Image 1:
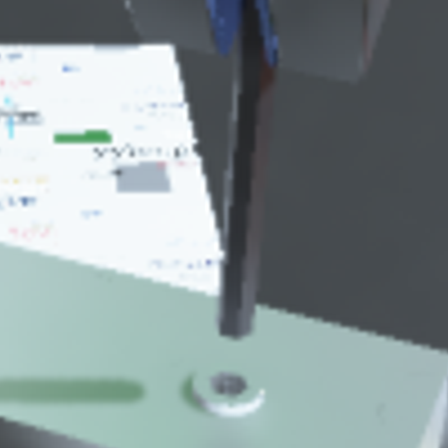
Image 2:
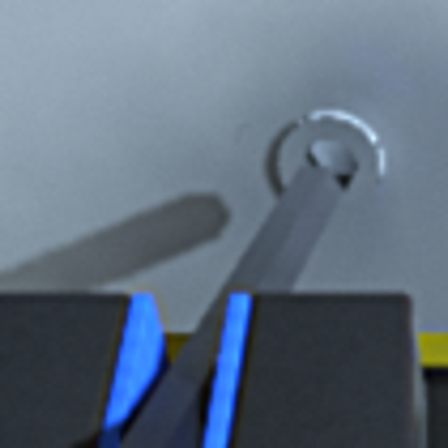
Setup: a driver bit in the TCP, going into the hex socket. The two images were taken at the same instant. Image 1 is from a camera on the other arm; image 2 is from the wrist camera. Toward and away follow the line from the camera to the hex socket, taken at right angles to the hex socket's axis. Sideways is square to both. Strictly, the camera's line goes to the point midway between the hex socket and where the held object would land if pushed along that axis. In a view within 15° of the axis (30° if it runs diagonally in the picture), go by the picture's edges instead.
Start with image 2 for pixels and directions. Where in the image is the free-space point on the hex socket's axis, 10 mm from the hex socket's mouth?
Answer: [309, 199]
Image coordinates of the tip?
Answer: [315, 190]
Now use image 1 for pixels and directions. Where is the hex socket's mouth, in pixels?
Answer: [228, 384]
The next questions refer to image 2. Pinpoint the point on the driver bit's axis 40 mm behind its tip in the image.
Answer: [204, 381]
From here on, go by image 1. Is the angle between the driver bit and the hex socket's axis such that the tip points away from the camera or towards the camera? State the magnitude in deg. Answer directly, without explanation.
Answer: 0°
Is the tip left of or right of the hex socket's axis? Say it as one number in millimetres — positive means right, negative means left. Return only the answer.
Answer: 0.1
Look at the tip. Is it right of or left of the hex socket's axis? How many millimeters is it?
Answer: Right, 0.1 mm
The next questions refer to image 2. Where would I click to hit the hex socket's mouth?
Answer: [329, 165]
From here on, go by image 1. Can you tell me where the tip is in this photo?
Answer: [233, 329]
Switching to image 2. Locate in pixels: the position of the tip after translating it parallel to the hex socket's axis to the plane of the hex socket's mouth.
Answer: [330, 165]
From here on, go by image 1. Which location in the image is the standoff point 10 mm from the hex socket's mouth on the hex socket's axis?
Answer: [233, 313]
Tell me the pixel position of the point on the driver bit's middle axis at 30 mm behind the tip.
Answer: [253, 98]
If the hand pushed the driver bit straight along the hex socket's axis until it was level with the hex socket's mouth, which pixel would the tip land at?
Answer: [229, 384]
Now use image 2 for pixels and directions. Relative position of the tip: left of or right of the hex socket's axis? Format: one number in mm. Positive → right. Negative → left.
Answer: 0.1
